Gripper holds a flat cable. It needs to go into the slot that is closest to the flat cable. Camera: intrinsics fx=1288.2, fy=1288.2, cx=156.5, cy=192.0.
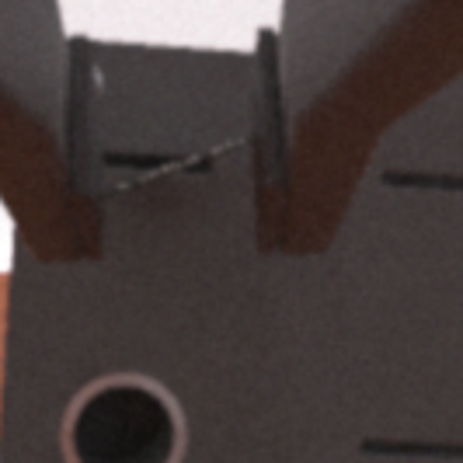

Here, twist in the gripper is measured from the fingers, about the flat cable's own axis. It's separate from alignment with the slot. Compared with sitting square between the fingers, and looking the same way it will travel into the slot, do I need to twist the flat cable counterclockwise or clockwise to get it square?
clockwise

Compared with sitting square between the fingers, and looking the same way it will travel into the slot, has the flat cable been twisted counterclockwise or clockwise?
counterclockwise

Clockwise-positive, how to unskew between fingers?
+19.1°

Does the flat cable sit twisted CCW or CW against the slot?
It sits twisted 25.0° CCW.

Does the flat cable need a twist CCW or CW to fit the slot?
It needs a 25.0° twist CW.

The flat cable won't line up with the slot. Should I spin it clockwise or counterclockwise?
Spin it 25.0° clockwise.

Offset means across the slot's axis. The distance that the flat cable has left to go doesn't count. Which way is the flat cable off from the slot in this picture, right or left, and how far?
Right, 3.8 mm

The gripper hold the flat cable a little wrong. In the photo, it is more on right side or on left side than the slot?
Right side

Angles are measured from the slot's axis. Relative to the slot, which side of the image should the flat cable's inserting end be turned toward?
Left

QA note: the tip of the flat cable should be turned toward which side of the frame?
Left
